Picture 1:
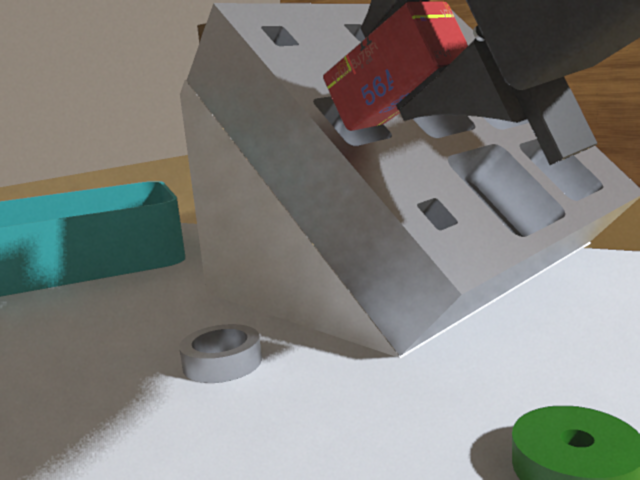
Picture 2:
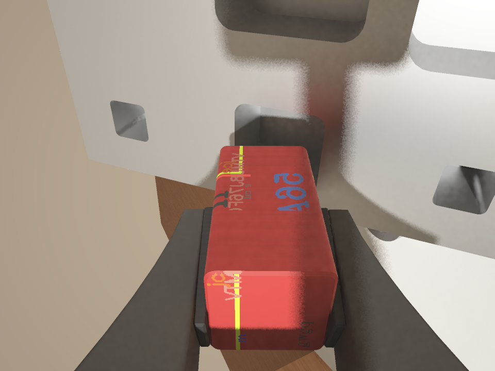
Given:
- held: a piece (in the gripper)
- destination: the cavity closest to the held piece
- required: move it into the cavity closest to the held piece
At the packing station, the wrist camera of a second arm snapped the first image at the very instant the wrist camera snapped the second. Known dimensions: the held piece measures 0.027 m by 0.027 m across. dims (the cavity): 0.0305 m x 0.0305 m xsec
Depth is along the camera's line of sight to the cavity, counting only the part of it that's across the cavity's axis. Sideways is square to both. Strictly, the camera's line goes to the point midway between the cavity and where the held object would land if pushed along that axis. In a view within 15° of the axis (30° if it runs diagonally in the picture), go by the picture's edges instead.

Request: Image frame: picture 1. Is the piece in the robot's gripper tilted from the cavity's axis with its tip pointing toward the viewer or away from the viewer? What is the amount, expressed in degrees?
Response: away, 11 degrees
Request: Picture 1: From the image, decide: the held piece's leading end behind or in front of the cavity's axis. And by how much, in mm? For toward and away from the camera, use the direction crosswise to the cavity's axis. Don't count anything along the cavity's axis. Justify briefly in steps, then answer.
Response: Picture 1: tip at (354, 100), cavity at (353, 118)
Picture 2: tip at (262, 181), cavity at (276, 151)
Let g be the gap along the axis, d the offset away from picture 1's camera, and s the offset to the right in picture 1
s ≈ -3.7 mm
In picture 1 it looks 6.9 mm out along the axis: 0.86 g + 0.51 d = 6.9
In picture 2 it looks 1.5 mm across the axis (right is positive): -0.82 d + 0.57 s = 1.5
Solving: g = 10.6 mm, d = -4.4 mm
So: in front, 4.4 mm
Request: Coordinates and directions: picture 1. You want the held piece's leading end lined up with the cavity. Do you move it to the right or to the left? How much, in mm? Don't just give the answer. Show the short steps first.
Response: Tip at (354, 100), cavity at (353, 118)
Gap along the axis ≈ 10.7 mm
Pushed straight in, it lands at (343, 118)
Its miss has a component of 8.4 px to the left
Scale that way ≈ 2.24 px/mm
Offset = 8.4 / 2.24 = 3.8 mm
So: right, 3.8 mm
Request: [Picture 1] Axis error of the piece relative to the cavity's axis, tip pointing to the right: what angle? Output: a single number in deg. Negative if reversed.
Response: -18
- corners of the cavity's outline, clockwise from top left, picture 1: (309, 99), (355, 93), (395, 137), (350, 147)
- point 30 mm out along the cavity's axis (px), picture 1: (385, 64)
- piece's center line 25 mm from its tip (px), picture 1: (393, 69)
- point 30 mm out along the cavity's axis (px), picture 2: (244, 201)
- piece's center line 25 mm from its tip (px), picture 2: (265, 232)
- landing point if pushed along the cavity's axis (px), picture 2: (272, 164)
